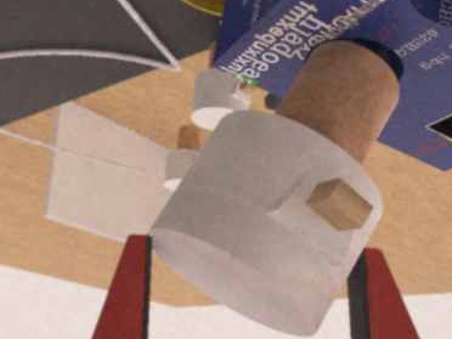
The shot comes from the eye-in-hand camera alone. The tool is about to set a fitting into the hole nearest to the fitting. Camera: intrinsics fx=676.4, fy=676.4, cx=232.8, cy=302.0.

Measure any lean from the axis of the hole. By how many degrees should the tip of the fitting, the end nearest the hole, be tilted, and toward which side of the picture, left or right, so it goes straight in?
20° to the left
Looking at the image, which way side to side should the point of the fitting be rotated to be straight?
Left
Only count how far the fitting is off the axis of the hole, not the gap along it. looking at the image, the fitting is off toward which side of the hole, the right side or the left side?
the right side
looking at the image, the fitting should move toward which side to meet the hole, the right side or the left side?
the left side
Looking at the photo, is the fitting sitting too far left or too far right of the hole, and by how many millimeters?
Too far right, 0.6 mm
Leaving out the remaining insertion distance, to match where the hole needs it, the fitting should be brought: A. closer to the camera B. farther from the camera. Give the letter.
B
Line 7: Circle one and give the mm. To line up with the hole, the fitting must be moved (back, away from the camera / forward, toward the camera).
Back, away from the camera, 1.9 mm
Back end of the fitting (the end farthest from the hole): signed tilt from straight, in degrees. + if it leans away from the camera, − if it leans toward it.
-4°
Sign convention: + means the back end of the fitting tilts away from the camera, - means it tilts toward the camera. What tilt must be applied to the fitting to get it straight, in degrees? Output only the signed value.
+4
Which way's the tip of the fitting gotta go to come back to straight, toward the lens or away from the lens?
Toward
